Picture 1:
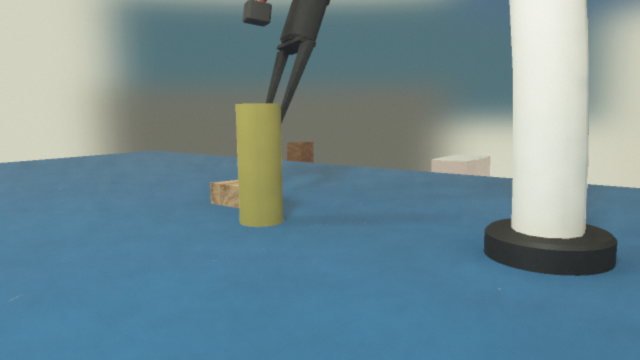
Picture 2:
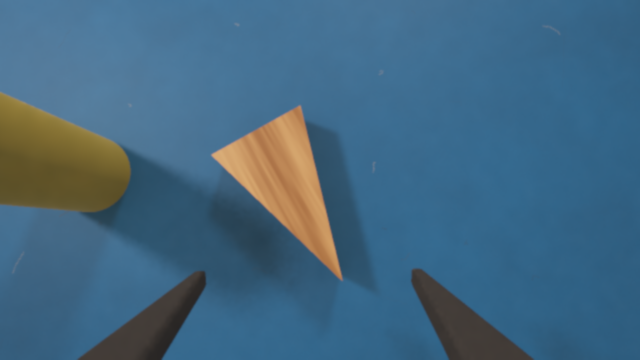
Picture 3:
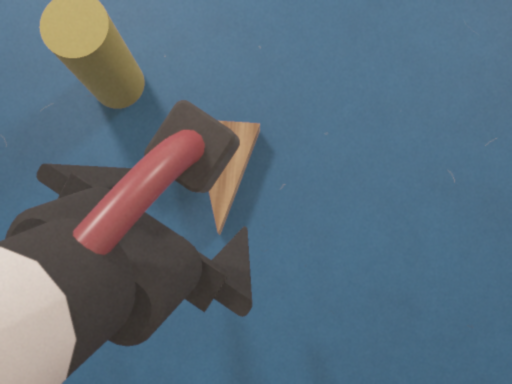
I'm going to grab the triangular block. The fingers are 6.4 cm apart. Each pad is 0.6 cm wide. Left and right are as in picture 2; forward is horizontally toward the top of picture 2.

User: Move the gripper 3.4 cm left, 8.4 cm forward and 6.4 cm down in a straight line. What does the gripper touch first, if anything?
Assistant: Nothing
